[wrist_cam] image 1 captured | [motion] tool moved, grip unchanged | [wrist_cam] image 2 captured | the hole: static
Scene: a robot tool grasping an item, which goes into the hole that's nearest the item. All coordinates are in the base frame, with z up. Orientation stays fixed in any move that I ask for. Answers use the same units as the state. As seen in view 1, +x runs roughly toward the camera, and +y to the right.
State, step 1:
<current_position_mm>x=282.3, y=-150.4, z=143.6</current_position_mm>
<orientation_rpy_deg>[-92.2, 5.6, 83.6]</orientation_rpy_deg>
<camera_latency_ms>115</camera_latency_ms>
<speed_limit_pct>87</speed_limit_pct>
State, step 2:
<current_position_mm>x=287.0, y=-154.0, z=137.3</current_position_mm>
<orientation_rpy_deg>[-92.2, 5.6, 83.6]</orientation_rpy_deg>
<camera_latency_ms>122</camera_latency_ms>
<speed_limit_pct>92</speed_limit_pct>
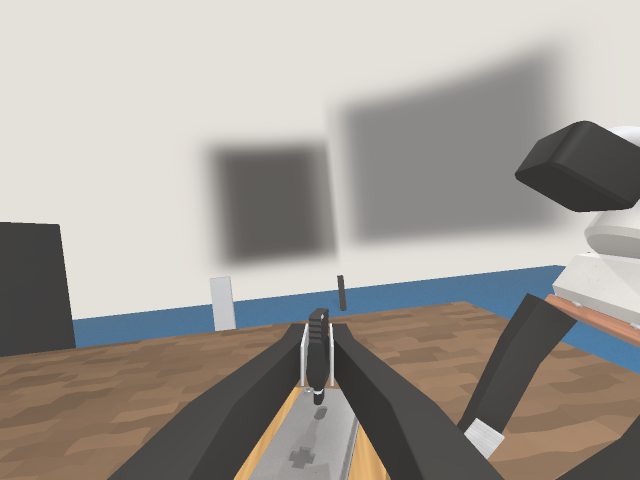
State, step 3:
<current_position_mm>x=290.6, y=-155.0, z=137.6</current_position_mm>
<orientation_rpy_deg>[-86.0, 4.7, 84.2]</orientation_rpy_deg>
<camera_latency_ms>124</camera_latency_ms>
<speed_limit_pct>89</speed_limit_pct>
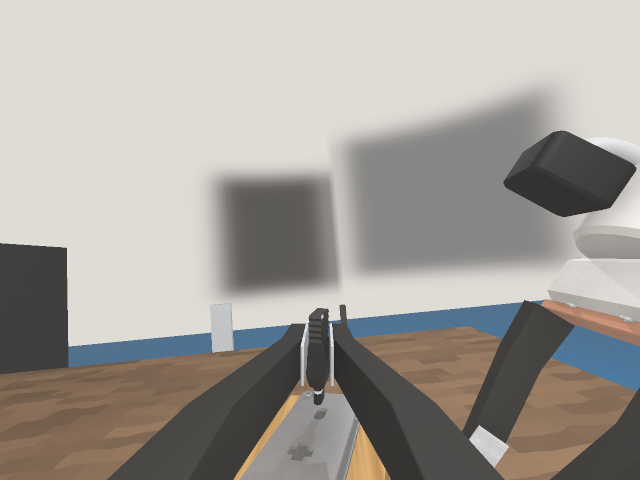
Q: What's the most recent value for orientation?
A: [-86.0, 4.7, 84.2]
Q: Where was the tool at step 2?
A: x=287.0, y=-154.0, z=137.3
